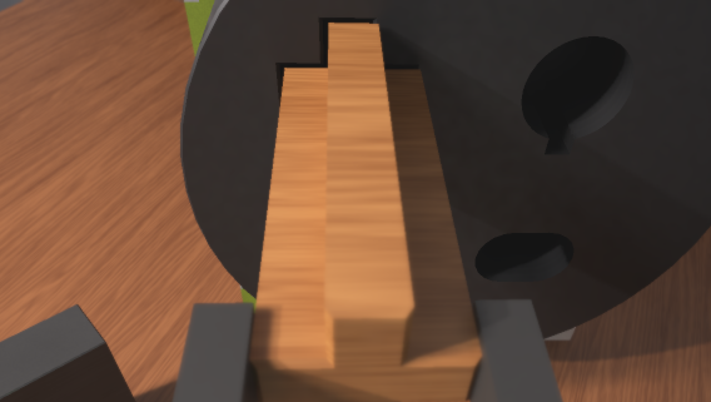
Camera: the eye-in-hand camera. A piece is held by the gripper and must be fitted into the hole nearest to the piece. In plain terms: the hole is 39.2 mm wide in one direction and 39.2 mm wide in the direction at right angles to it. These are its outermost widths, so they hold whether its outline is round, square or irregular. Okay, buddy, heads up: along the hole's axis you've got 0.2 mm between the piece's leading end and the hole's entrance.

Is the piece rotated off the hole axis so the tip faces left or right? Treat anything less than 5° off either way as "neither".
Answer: neither

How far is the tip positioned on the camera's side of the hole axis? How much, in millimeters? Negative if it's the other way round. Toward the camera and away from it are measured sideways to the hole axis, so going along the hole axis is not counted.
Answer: 0.2

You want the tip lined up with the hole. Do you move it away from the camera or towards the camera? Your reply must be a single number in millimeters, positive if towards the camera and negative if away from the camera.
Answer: -0.2

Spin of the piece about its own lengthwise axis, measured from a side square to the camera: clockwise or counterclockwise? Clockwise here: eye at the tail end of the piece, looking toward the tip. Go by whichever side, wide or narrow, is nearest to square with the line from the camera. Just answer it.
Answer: clockwise

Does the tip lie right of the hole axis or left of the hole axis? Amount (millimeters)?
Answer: right, 1.5 mm

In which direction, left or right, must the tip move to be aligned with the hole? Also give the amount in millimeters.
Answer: left, 1.5 mm

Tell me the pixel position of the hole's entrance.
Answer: (347, 89)

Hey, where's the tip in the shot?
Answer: (352, 88)

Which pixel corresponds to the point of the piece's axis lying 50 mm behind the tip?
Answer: (357, 192)

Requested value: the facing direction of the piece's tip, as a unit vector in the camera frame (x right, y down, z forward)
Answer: [-0.05, -0.74, 0.67]

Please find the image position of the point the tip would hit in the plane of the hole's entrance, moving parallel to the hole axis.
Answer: (352, 88)

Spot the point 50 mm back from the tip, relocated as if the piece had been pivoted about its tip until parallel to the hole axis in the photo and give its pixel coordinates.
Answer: (357, 192)

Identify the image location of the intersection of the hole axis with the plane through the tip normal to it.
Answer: (347, 89)
